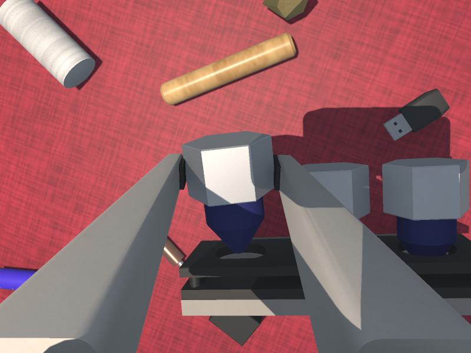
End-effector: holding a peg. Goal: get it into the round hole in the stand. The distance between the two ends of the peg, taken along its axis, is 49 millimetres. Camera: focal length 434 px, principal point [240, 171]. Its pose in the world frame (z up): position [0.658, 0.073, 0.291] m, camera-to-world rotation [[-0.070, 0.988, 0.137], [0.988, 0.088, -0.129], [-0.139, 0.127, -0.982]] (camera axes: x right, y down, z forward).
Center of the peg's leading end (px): [239, 250]
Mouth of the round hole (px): [240, 251]
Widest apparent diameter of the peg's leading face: 12 px
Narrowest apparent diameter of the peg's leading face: 5 px
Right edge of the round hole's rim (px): [267, 249]
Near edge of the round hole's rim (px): [241, 260]
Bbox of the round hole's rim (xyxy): [214, 243, 267, 260]
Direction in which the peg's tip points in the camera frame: [0.11, 0.96, 0.25]
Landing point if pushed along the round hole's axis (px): [240, 265]

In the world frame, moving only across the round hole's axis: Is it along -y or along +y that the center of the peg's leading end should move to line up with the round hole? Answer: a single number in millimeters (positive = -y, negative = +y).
3

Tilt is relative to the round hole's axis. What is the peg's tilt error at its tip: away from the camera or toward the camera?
The tip is off by 8° away from the camera.

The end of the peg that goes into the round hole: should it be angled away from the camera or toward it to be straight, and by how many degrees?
Toward the camera, 8°

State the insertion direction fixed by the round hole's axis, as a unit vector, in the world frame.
[0.99, 0.14, 0.00]

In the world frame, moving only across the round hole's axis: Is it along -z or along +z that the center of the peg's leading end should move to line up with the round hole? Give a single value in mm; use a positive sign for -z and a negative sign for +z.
20

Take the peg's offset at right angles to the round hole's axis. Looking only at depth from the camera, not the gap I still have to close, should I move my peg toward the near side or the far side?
Toward the far side.

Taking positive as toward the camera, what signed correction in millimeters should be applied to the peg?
-20 mm

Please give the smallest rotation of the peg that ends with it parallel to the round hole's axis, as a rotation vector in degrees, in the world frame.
[1, -8, -1]

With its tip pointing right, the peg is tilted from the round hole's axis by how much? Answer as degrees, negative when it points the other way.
3

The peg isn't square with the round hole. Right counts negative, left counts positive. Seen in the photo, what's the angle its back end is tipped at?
3°
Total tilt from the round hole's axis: 8 degrees
